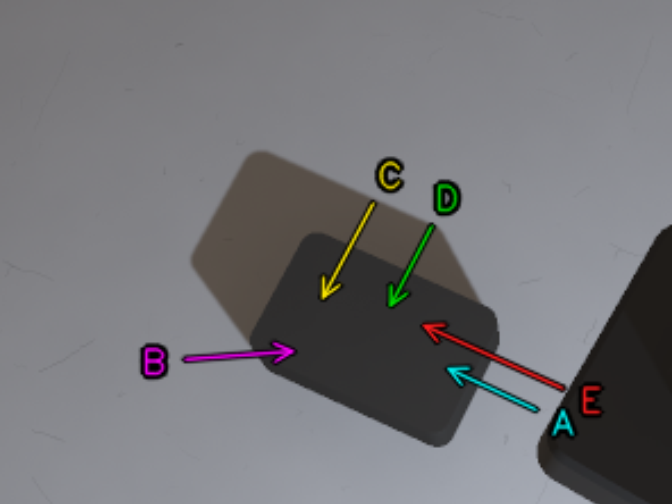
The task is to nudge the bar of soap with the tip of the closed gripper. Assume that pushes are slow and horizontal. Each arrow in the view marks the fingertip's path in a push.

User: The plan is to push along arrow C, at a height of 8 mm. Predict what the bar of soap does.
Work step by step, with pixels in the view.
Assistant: The push goes from (373, 203) to (323, 297).
In the view, it goes mostly down.
The center of mass is at (377, 340).
The push's line passes left of the center of mass.
Pushing down, left of the center of mass, turns it counterclockwise.
Answer: It slides, and turns counterclockwise by about 25° (seen from above).
